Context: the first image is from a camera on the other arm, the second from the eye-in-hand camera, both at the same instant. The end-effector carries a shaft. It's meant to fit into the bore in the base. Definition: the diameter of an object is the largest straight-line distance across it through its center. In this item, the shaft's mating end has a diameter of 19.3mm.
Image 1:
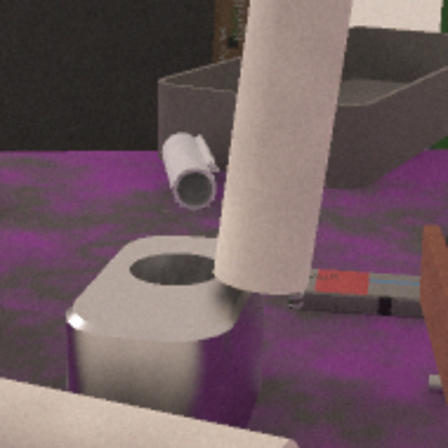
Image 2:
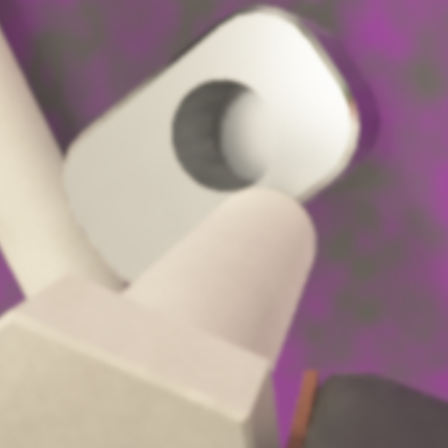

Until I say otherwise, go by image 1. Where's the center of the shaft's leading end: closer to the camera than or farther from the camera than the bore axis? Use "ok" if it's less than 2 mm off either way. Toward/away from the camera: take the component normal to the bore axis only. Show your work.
Image 1: tip at (260, 278), bore at (176, 268)
Image 2: tip at (261, 242), bore at (223, 136)
Let g be the gap along the axis, d the offset away from image 1's camera, and s the offset to the right in image 1
s ≈ 17.4 mm
In image 1 it looks -2.0 mm out along the axis: 0.94 g + 0.35 d - 0.01 s = -2.0
In image 2 it looks -3.6 mm out along the axis: 0.3 g - 0.74 d - 0.6 s = -3.6
Solving: g = 1.3 mm, d = -8.7 mm
=> closer
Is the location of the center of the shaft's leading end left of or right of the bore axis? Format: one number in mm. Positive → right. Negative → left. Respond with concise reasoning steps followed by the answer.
Tip at (260, 278), bore at (176, 268)
Gap along the axis ≈ 1.4 mm
Pushed straight in, it lands at (260, 284)
Its miss has a component of 84.5 px right
Scale that way ≈ 4.85 px/mm
Offset = 84.5 / 4.85 = 17.4 mm
=> 17.4
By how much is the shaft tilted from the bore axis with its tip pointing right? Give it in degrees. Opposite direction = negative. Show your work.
Tip at (260, 278)
50 mm back along its center line: (297, 30)
If it were straight, that would be at (267, 29)
The difference has a component of 30.8 px right
At about 5.28 px/mm, that's 30.8 / 5.28 = 5.8 mm
Its tail end leans asin(5.8 / 50) = 7° that way, so its tip points left
=> -7
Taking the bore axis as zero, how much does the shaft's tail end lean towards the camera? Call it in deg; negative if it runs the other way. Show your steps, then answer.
If it were straight, the shaft would be seen about 69° from end-on
It's seen about 73° from end-on
Its tail end leans 73 - 69 = 4° farther from the camera, so its tip points closer to the camera
=> -4
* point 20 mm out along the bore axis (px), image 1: (176, 176)
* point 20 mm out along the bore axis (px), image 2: (185, 142)
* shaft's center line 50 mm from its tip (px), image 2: (210, 318)
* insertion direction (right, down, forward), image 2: [0.17, -0.29, 0.94]
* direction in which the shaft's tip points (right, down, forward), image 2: [0.05, -0.33, 0.94]
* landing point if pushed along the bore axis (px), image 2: (263, 241)
